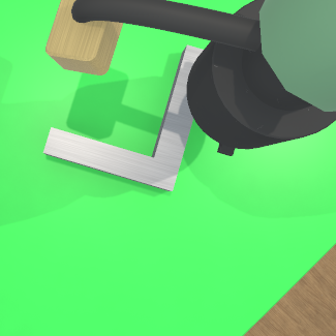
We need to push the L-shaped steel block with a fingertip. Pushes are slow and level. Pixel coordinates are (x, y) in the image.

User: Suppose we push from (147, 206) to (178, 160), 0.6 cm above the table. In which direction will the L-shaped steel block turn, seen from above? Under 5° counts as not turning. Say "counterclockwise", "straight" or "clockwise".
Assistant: counterclockwise
